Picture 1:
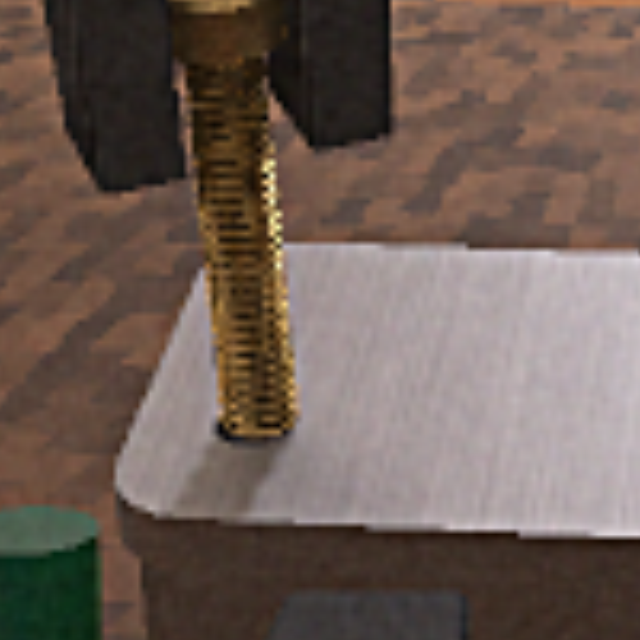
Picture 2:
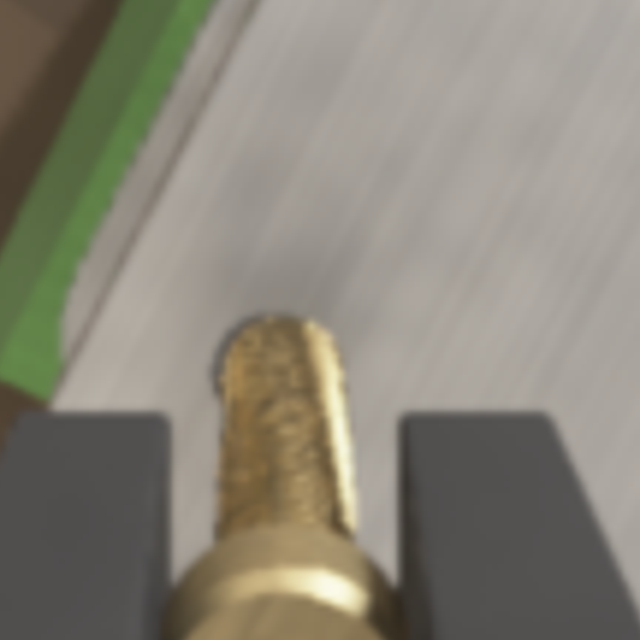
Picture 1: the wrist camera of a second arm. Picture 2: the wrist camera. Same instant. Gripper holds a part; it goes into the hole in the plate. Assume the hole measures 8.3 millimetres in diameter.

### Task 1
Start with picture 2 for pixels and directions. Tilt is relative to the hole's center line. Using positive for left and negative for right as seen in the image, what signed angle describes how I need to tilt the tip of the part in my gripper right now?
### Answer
2.4°

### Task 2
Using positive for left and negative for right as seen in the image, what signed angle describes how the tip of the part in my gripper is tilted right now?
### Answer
-2.4°

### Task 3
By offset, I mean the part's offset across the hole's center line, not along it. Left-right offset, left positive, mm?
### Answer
-0.8 mm

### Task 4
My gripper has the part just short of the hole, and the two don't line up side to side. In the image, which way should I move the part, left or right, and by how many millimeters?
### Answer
Left, 0.8 mm

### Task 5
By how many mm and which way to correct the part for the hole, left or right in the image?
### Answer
0.8 mm left
